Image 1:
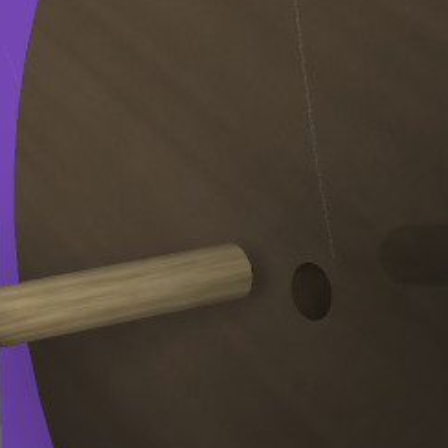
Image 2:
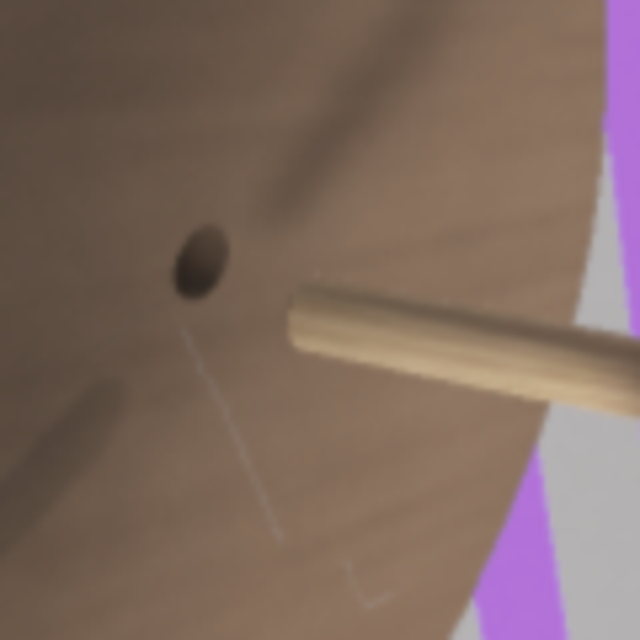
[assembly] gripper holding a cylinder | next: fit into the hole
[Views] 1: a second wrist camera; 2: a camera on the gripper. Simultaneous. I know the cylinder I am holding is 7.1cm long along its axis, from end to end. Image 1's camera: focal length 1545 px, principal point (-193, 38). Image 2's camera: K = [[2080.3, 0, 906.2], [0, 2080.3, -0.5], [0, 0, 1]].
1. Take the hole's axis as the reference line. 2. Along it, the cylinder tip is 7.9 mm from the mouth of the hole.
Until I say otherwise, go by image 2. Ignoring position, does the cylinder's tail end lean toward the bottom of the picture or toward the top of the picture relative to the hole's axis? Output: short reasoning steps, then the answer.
Tip at (301, 310)
20 mm back along its center line: (530, 356)
If it were straight, that would be at (530, 380)
The difference has a component of 23.5 px toward the top of the picture
At about 14.53 px/mm, that's 23.5 / 14.53 = 1.6 mm
Its tail end leans asin(1.6 / 20) = 5° that way, so its tip points toward the bottom of the picture
Answer: Up
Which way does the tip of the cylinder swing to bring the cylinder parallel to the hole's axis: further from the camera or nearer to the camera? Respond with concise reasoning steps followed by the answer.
Tip at (301, 310)
20 mm back along its center line: (530, 356)
If it were straight, that would be at (530, 380)
The difference has a component of 6.7 px nearer to the camera
At about 6.8 px/mm, that's 6.7 / 6.8 = 1.0 mm
Its tail end leans asin(1.0 / 20) = 3° that way, so its tip points further from the camera
Answer: Nearer
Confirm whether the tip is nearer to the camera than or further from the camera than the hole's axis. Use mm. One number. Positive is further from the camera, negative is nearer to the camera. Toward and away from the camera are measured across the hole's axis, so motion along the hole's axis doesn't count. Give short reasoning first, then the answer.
Image 2: tip at (301, 310), hole at (201, 263)
Image 1: tip at (242, 269), hole at (311, 291)
Let g be the gap along the axis, d the offset away from image 2's camera, and s the offset downward in image 2
s ≈ 1.2 mm
In image 2 it looks 7.9 mm out along the axis: 0.79 g + 0.61 d = 7.9
In image 1 it looks -2.9 mm across the axis (down is positive): -0.85 d - 0.53 s = -2.9
Solving: g = 7.9 mm, d = 2.7 mm
Answer: +2.7
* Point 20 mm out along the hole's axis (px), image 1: (148, 307)
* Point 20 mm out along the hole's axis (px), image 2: (424, 330)
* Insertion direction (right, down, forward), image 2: [-0.91, -0.19, 0.36]
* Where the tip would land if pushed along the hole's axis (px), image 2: (217, 284)
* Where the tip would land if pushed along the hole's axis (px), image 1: (303, 263)
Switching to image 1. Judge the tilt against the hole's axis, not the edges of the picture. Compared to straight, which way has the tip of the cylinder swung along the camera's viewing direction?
Toward the camera
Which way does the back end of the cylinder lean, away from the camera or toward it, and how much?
Away from the camera, 2 degrees.
